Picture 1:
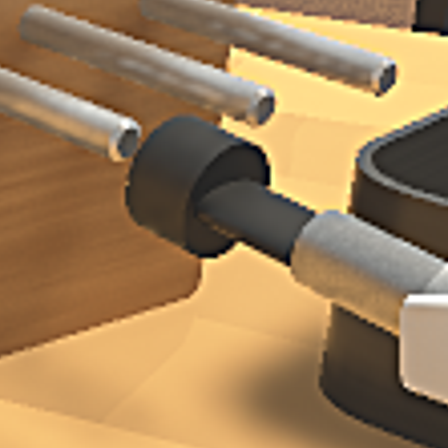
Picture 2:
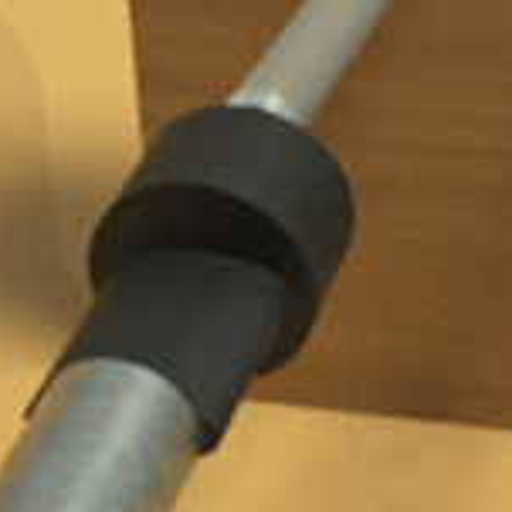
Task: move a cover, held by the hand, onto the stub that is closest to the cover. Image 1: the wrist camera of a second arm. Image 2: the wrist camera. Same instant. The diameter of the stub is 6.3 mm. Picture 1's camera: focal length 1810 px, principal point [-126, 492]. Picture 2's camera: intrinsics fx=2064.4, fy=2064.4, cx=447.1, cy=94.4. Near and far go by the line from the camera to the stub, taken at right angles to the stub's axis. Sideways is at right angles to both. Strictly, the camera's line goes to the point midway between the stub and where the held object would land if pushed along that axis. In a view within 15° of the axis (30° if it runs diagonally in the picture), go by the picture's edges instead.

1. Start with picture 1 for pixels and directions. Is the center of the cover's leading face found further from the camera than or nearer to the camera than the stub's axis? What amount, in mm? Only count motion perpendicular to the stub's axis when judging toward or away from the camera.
further, 2.3 mm
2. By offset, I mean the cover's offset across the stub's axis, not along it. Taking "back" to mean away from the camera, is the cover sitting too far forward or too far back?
too far back
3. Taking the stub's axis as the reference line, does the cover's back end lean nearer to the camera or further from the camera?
further
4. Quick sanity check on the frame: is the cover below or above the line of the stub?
Below
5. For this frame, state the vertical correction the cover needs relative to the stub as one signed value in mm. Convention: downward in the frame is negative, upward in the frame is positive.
+1.6 mm
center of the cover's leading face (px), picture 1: [167, 171]
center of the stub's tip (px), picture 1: [128, 142]
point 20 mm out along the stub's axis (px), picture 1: [231, 184]
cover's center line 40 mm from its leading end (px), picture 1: [390, 283]
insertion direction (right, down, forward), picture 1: [-0.60, -0.42, 0.69]
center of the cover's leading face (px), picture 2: [248, 200]
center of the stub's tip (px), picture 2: [257, 130]
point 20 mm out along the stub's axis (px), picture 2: [169, 254]
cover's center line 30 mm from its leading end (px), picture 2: [110, 447]
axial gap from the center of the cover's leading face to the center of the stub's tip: 6.9 mm
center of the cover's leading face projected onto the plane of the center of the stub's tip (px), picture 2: [275, 160]
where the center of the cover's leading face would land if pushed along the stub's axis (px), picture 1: [134, 157]
